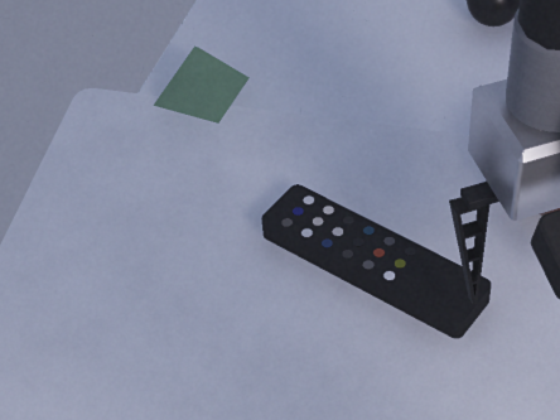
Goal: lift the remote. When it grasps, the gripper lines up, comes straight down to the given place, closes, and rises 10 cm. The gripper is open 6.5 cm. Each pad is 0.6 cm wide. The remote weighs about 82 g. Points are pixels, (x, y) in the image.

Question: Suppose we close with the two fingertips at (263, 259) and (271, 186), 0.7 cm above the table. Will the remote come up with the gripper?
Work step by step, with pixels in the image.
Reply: Way in: clear.
The fingers overlap it by 1.0 cm from their tips.
They meet a corner or a slope.
That's too steep for friction to hold.
Answer: No.
